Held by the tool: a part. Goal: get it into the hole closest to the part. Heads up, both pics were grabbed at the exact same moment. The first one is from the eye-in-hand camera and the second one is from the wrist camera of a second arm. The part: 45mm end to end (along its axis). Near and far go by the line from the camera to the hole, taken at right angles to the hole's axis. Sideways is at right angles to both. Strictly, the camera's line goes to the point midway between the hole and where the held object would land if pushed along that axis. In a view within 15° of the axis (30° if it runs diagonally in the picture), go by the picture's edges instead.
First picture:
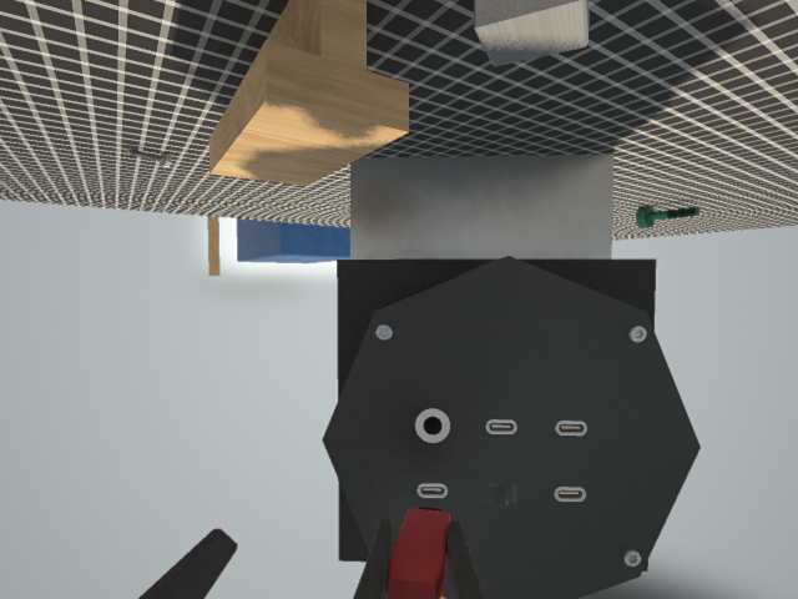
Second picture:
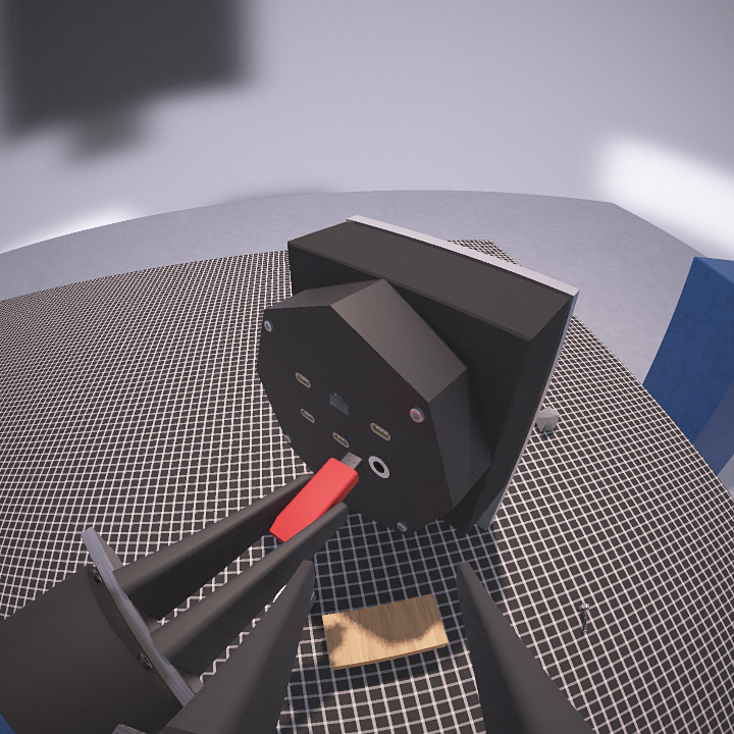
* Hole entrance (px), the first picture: (432,490)
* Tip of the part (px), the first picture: (430,511)
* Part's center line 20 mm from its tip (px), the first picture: (423,540)
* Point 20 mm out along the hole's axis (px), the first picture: (434,521)
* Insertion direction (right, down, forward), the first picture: [0.05, -0.04, 1.00]
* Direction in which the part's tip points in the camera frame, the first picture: [0.17, 0.08, 0.98]
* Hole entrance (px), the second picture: (380,431)
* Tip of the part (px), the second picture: (355,456)
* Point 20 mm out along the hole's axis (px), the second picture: (346,458)
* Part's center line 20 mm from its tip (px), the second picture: (324,492)
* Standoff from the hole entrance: 16 mm
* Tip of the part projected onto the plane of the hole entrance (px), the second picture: (382,434)
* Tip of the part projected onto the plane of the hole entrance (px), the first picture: (429,487)
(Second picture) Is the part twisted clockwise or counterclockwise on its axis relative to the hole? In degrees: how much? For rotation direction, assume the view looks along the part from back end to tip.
0°
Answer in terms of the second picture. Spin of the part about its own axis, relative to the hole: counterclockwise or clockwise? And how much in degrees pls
0°
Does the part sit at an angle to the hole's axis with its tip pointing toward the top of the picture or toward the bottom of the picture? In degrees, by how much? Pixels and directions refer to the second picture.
9° up
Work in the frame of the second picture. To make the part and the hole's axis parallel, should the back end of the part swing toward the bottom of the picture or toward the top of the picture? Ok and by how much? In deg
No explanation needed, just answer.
9° up
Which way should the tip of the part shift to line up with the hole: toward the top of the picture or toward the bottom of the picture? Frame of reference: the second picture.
Up
